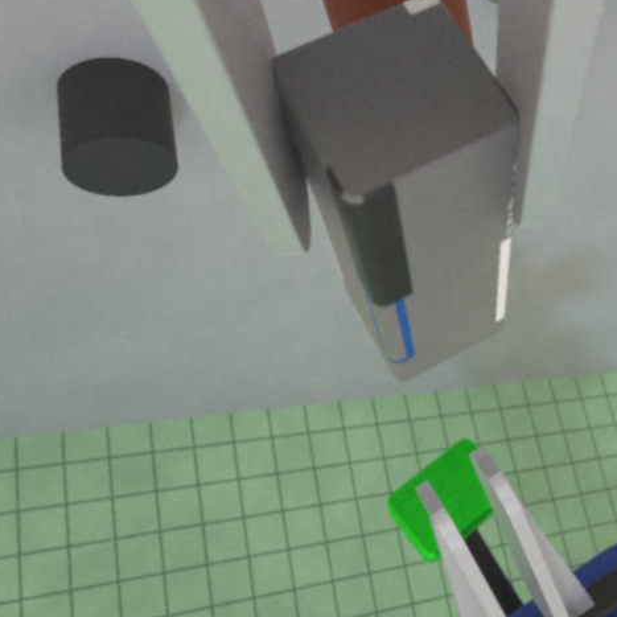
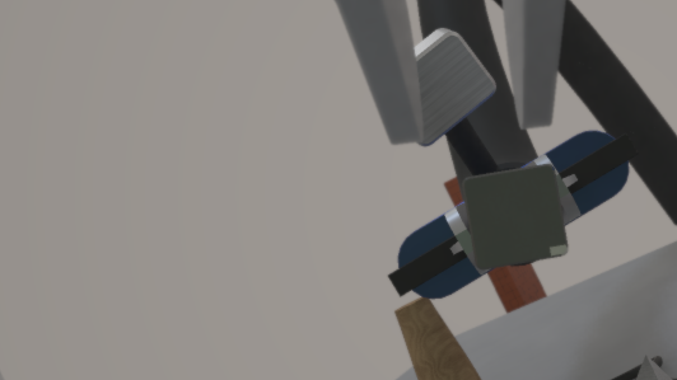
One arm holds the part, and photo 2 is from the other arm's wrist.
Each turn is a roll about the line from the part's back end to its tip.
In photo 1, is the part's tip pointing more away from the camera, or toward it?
away
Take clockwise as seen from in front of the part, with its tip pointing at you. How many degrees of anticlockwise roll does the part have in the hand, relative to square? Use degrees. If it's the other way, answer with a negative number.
-21
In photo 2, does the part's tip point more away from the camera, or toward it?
toward
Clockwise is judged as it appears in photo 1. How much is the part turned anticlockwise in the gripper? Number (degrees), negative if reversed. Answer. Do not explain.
21
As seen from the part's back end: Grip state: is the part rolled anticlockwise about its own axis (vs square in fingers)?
yes
